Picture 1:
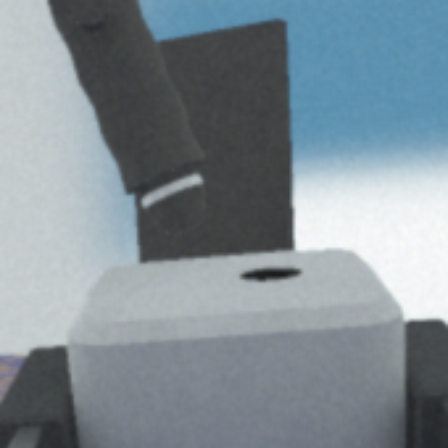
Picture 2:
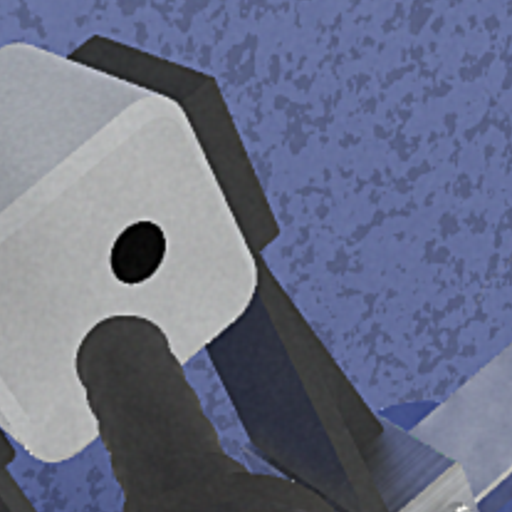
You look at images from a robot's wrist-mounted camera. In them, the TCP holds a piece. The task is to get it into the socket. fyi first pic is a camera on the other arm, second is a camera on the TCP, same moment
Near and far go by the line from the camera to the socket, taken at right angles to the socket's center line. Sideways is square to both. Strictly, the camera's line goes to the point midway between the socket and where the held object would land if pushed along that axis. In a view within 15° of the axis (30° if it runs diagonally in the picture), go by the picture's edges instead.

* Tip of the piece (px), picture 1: (187, 229)
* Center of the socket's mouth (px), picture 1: (270, 274)
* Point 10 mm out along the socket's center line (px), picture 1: (265, 181)
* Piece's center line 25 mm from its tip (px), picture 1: (95, 8)
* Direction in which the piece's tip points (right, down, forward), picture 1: [0.39, 0.92, 0.06]
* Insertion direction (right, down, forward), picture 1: [0.10, 0.95, 0.31]
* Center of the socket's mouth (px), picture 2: (138, 252)
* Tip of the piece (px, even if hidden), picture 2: (112, 334)
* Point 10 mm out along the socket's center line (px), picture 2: (194, 284)
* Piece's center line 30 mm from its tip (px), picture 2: (178, 482)
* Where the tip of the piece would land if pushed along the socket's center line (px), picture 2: (82, 314)
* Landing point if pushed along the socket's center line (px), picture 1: (192, 283)

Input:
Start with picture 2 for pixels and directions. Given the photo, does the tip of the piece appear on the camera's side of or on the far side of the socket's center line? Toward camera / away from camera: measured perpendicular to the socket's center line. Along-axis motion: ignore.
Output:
Camera's side

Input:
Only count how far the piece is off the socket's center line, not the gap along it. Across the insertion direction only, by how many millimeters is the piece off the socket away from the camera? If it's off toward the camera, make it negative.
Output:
-2.0 mm

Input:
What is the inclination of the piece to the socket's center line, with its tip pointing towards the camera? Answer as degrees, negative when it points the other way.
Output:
-18

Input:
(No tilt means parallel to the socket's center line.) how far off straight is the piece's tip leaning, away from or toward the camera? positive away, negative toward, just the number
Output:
+18°

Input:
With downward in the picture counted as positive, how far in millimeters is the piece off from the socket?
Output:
+8.4 mm

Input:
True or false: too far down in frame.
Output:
True

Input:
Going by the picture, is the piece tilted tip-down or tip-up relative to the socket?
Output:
tip-up

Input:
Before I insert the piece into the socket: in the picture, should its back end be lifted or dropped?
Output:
Lifted

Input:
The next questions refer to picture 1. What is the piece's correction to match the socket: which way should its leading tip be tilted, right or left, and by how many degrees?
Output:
Left, 19 degrees

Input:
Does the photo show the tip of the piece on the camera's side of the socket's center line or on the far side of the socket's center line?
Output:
Camera's side
